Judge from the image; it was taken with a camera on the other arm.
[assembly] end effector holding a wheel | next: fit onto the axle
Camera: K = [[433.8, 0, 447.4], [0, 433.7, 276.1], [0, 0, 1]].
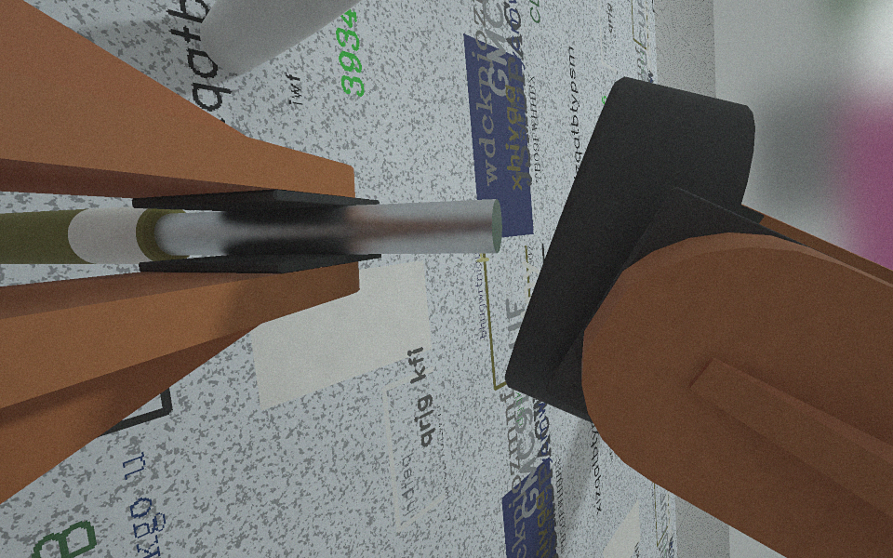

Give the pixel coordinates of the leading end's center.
[558, 239]
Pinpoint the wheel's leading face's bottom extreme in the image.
[507, 375]
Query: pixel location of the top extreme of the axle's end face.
[497, 199]
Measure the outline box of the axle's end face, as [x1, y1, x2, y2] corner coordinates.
[491, 199, 502, 253]
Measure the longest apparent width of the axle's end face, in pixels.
54 px
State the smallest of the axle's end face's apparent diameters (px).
10 px
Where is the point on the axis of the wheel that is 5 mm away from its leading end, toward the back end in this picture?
[592, 251]
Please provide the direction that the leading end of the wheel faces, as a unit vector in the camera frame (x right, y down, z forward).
[-0.91, -0.34, 0.23]
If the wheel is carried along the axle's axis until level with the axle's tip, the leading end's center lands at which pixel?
[507, 240]
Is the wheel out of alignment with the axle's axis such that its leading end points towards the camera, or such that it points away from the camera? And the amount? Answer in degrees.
Towards, 1 deg
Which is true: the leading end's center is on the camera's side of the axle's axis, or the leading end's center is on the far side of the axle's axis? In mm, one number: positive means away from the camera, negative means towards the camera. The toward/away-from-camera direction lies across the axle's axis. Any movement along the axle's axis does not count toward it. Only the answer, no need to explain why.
8
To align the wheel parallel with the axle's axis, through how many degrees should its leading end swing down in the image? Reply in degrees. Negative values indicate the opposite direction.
20
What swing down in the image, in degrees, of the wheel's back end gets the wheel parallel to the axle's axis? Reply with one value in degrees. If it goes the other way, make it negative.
-20
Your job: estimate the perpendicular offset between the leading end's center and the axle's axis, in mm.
8 mm
